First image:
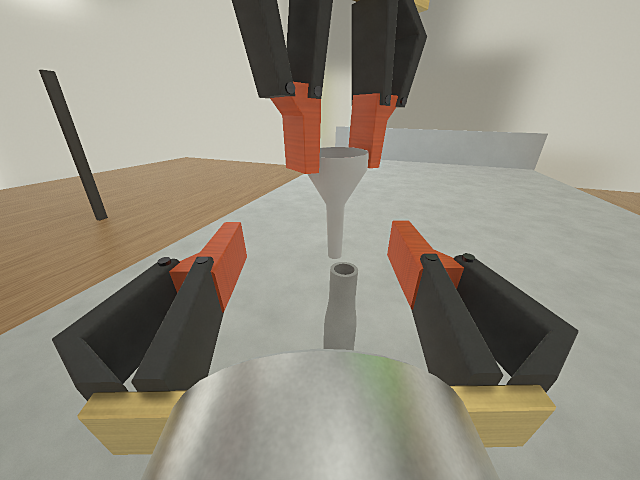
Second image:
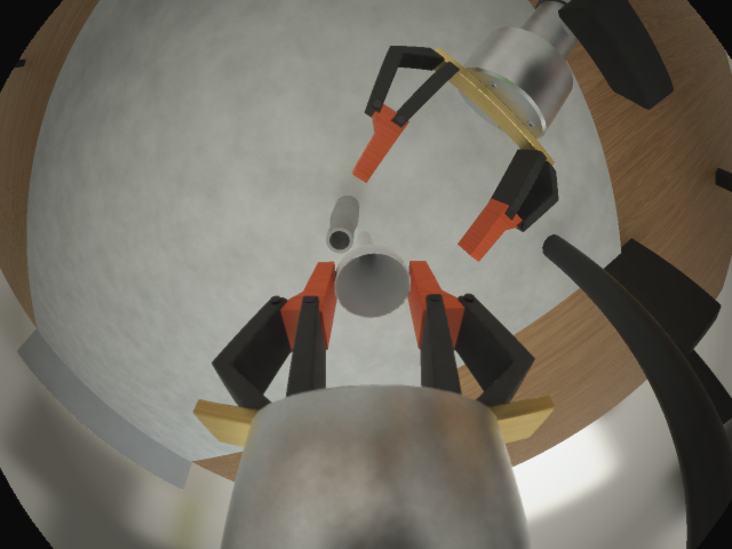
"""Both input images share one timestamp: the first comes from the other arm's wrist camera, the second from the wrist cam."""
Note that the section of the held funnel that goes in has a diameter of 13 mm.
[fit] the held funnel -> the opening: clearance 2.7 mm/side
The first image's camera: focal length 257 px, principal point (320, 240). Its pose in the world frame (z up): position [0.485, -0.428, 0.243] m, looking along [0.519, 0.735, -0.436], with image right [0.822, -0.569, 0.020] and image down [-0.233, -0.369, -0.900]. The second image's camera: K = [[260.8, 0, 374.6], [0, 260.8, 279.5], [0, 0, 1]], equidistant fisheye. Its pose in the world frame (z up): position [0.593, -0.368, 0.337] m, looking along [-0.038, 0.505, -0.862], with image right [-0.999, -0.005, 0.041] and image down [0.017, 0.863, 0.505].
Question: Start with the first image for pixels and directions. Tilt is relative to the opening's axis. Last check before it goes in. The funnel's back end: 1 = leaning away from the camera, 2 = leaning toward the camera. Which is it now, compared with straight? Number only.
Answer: 2

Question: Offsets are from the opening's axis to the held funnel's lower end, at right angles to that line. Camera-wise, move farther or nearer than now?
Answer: Farther
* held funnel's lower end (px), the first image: (334, 255)
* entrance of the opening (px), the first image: (344, 269)
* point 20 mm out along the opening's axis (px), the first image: (345, 249)
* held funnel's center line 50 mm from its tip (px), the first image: (335, 191)
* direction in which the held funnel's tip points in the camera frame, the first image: [0.02, 0.88, 0.48]
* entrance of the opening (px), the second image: (339, 240)
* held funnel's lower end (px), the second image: (364, 237)
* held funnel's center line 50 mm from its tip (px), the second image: (369, 265)
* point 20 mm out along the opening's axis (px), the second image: (337, 249)
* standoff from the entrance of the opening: 26.7 mm
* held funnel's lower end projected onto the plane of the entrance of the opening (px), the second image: (364, 226)
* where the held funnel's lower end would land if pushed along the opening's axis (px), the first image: (333, 284)

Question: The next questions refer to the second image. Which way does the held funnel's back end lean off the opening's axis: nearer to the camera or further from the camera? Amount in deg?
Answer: nearer, 1°
